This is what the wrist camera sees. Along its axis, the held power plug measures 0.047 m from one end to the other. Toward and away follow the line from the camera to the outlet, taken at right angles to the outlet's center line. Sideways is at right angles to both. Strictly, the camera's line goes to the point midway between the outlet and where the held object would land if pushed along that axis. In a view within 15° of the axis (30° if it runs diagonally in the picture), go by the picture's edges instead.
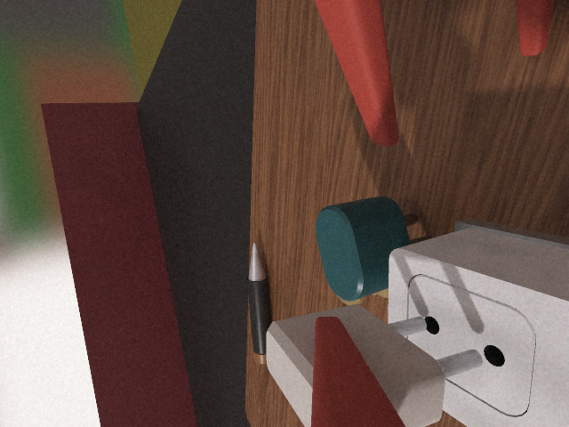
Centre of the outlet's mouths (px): [460, 339]
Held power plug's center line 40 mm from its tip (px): [319, 375]
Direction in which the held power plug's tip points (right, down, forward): [0.92, -0.09, 0.39]
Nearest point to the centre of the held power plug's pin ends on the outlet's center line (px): [452, 343]
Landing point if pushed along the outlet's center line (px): [455, 335]
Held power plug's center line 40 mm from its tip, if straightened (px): [332, 396]

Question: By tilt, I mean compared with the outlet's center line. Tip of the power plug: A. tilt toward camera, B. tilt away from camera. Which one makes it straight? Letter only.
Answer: B

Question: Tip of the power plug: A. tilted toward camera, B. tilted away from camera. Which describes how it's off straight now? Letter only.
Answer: A

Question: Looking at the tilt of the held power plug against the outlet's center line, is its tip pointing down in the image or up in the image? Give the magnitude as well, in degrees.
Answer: Down, 8°

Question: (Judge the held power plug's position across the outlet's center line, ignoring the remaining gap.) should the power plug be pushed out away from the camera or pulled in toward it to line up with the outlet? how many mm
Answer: pulled in toward the camera, 1 mm
